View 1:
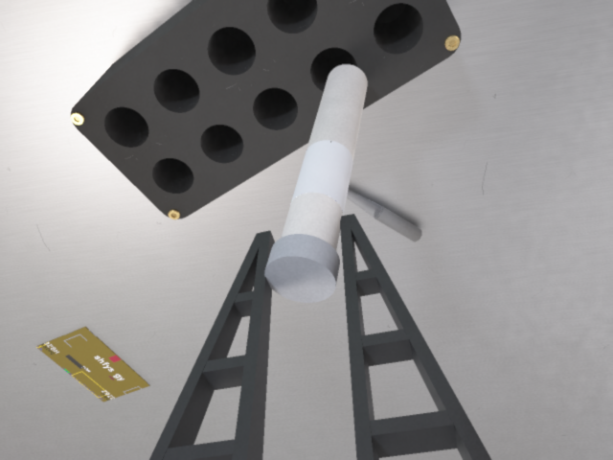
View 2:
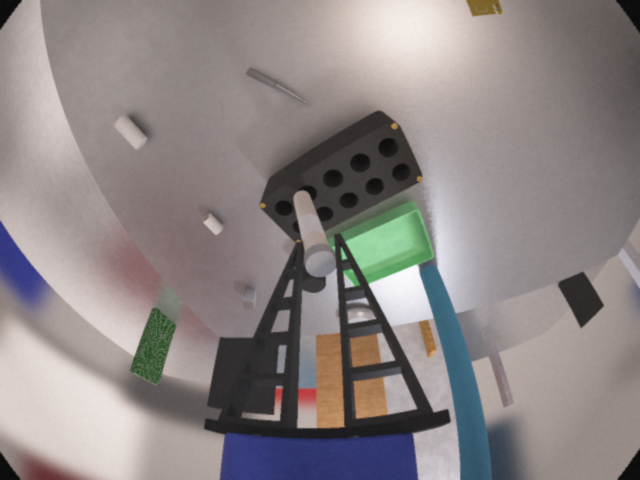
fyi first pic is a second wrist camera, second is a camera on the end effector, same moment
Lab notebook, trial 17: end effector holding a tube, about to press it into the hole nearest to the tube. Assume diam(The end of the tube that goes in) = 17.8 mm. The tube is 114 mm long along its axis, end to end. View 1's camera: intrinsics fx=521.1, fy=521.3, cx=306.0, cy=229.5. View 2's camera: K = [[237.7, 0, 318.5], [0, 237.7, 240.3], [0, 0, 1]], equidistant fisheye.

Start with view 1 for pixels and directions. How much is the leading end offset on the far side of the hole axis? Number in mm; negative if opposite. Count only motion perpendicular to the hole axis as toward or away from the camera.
1.9
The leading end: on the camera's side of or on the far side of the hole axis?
far side
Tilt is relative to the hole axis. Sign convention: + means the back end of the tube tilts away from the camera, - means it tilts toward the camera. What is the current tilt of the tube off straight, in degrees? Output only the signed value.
+7.9
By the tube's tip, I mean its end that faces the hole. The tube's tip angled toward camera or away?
toward
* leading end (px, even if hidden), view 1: (347, 81)
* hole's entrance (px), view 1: (333, 71)
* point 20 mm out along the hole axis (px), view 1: (335, 87)
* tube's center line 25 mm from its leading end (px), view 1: (340, 113)
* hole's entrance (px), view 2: (307, 193)
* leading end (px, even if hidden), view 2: (301, 198)
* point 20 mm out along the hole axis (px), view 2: (306, 203)
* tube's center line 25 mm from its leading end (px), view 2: (304, 207)
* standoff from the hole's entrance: 10.5 mm
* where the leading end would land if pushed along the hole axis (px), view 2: (302, 193)
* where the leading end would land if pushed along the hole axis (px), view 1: (346, 73)
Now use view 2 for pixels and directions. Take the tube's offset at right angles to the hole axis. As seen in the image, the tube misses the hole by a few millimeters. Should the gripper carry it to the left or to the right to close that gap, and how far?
To the right, 5.8 mm
